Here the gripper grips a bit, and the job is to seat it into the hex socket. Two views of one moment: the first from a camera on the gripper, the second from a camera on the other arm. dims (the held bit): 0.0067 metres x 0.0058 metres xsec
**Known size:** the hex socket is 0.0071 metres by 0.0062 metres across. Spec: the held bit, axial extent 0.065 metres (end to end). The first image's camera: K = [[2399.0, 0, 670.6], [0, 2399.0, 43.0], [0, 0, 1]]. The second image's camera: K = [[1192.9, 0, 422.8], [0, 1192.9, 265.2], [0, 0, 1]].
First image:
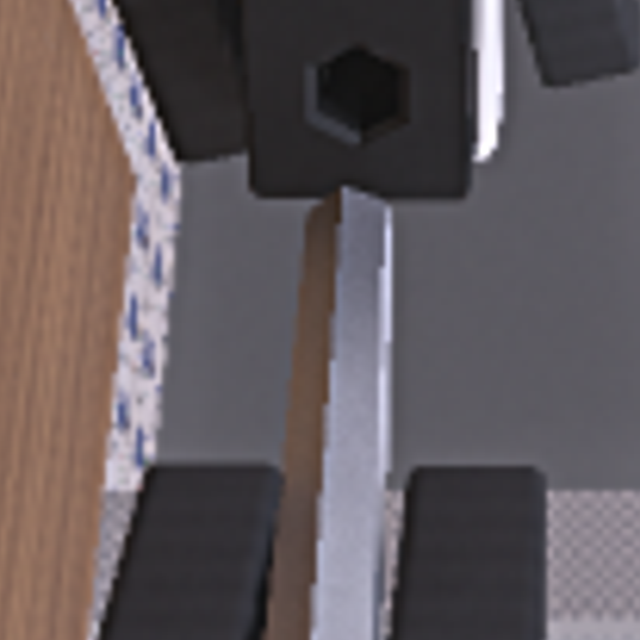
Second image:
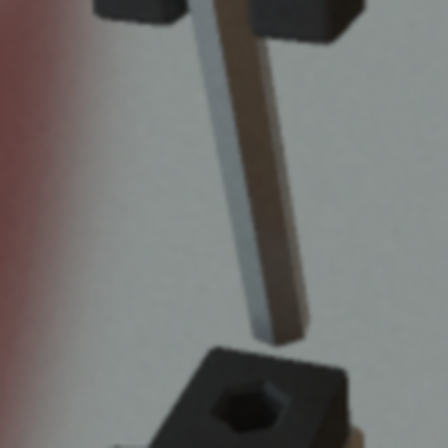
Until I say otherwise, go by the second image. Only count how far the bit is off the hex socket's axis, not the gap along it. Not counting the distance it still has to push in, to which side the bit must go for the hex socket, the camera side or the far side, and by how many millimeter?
To the camera side, 8.1 mm.

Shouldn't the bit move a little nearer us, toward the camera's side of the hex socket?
Yes

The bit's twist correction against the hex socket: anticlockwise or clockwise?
The twist correction is clockwise.

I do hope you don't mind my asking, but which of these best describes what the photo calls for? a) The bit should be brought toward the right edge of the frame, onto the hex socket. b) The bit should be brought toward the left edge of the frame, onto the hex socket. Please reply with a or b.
b

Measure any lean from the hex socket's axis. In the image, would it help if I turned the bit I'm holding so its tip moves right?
No

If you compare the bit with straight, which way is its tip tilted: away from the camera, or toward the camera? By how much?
Toward the camera, 1.8 degrees

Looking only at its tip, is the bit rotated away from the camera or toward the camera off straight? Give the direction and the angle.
Toward the camera, 1.8°

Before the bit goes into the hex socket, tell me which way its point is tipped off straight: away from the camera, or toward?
Toward
